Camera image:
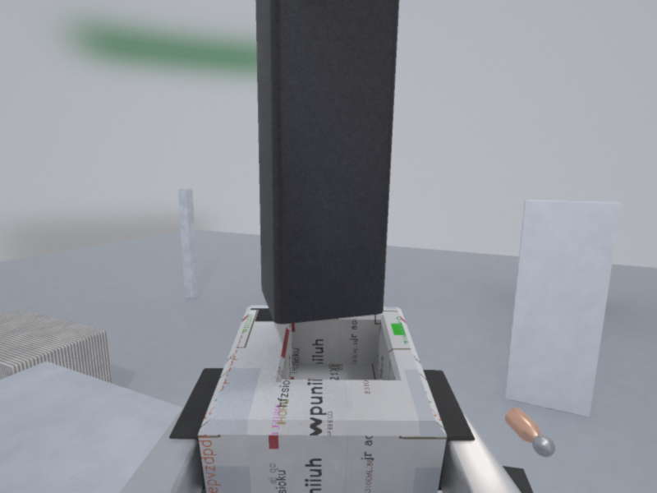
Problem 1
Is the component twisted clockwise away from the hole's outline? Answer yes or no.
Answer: No

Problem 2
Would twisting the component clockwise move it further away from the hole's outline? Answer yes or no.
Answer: No

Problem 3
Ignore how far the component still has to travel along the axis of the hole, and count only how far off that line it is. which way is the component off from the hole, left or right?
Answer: left

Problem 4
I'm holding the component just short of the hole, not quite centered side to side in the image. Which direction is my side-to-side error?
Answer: Leftward.

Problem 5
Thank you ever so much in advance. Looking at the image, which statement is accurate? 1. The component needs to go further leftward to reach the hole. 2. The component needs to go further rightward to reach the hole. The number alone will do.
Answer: 2

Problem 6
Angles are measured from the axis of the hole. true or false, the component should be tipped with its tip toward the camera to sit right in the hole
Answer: false

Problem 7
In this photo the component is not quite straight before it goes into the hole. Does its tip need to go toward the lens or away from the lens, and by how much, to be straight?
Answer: Away from the lens, 9°
